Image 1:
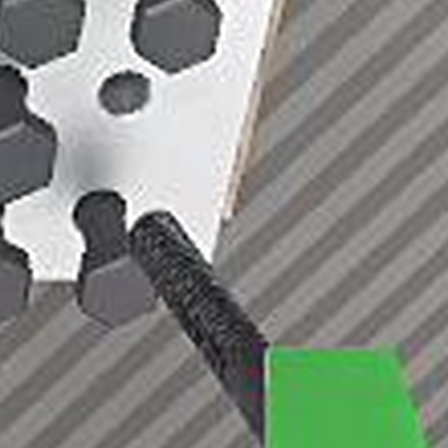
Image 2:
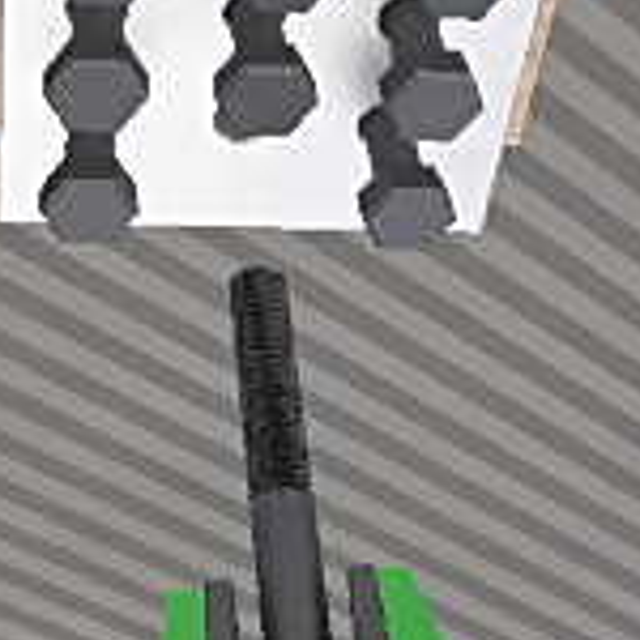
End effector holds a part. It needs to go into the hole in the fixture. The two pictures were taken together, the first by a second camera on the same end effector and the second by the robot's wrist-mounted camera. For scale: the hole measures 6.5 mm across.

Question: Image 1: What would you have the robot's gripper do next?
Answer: Tilt the part's tail end 12° left and 3° to the near side, pivoting on its leading end. Move the part 2 mm right and 1 mm to the far side. Then guide it straight in.
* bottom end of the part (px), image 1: (150, 231)
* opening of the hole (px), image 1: (124, 95)
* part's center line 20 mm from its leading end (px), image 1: (238, 353)
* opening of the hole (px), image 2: (240, 122)
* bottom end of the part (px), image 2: (257, 279)
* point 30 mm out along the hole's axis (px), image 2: (262, 323)
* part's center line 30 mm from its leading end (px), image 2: (292, 593)
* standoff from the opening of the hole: 26 mm
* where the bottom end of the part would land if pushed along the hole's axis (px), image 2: (238, 107)
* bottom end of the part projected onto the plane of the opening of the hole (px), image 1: (106, 98)
